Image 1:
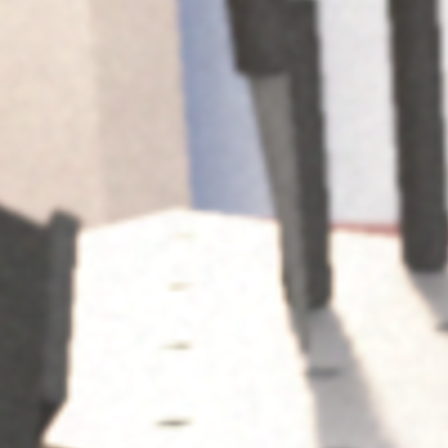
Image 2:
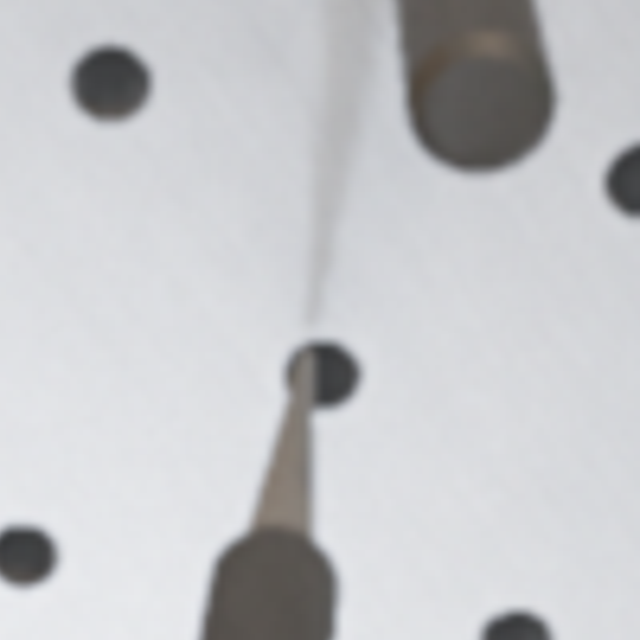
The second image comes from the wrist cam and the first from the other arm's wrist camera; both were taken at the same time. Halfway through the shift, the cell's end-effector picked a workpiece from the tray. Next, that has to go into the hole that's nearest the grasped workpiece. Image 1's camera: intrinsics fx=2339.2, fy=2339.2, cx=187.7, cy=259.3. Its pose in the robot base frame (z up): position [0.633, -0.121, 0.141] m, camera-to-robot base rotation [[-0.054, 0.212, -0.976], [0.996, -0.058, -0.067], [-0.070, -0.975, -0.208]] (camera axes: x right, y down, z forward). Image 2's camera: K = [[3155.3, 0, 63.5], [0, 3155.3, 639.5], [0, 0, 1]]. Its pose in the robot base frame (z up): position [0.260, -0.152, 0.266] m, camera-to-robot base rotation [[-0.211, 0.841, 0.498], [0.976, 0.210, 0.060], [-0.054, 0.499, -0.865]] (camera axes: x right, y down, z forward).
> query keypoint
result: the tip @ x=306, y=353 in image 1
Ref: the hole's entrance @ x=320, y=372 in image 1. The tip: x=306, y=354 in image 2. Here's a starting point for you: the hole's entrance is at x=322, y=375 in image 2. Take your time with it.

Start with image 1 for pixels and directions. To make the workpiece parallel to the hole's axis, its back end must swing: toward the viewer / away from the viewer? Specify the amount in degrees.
toward, 2 degrees

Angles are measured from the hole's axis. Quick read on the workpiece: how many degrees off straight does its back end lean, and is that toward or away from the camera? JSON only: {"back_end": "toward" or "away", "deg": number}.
{"back_end": "away", "deg": 2}

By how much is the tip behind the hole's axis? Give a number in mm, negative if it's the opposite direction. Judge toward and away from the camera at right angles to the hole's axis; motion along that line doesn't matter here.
2.2

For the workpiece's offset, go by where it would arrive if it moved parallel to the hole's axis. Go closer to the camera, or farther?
Closer.

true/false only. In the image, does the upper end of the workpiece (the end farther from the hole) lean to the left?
true
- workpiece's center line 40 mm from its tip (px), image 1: x=262, y=38
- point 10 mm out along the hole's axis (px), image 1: x=316, y=295
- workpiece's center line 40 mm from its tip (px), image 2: x=270, y=614
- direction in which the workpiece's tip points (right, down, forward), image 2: [0.12, -0.45, 0.88]
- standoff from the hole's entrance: 2.0 mm
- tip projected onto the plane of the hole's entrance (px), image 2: x=305, y=342
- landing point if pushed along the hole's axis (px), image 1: x=307, y=369

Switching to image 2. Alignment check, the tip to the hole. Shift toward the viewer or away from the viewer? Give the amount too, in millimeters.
away, 2.6 mm

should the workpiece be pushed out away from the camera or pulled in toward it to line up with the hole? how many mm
pushed out away from the camera, 2.6 mm

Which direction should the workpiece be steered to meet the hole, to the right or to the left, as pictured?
It should be steered to the right.

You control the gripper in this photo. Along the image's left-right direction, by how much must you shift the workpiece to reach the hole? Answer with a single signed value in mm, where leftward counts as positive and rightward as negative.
-1.1 mm
